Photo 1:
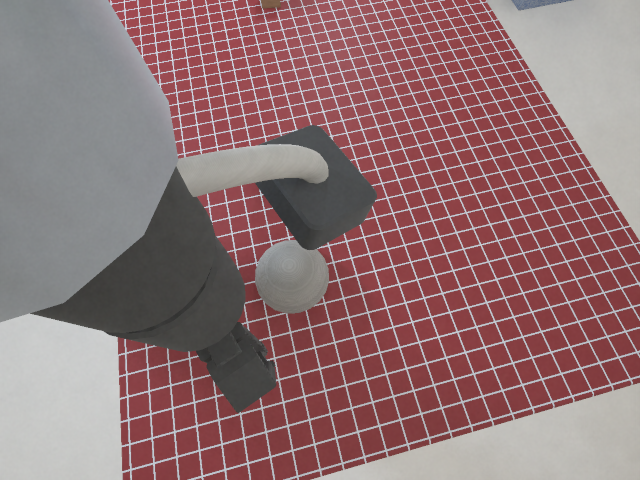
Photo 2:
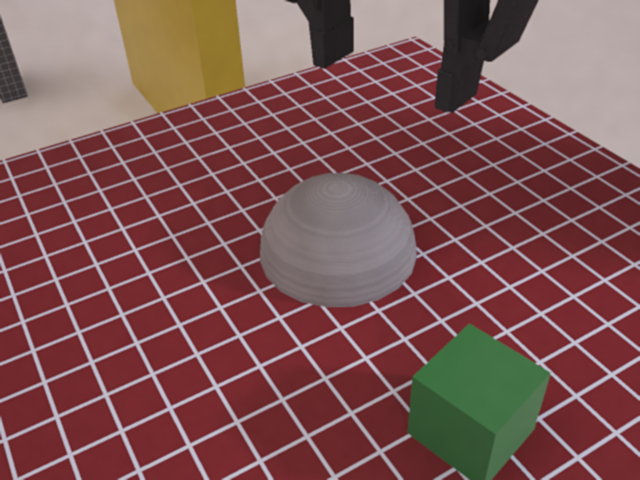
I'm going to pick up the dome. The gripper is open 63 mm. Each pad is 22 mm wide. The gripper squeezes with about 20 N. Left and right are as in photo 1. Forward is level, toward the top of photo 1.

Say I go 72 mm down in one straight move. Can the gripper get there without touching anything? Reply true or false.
false
